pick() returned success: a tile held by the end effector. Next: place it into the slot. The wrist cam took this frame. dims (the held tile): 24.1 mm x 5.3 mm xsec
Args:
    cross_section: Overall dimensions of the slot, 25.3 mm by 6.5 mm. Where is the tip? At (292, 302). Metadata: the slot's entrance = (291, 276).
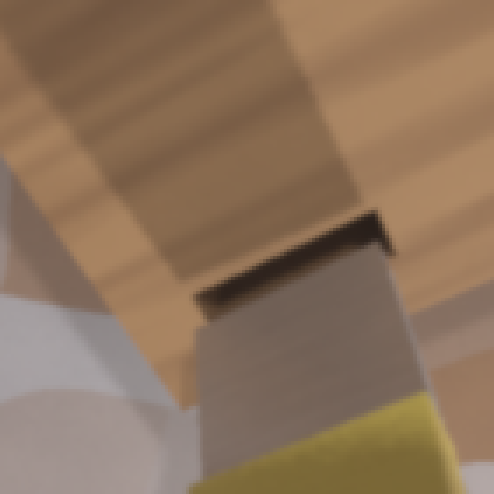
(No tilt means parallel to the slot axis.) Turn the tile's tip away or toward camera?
away
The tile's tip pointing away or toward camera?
toward
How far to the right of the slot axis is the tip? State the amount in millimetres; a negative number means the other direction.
-0.1
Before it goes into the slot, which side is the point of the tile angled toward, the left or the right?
It's angled toward the left.
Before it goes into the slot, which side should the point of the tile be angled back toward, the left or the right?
It should be angled back toward the right.
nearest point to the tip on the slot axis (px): (293, 302)
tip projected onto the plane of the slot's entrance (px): (291, 276)
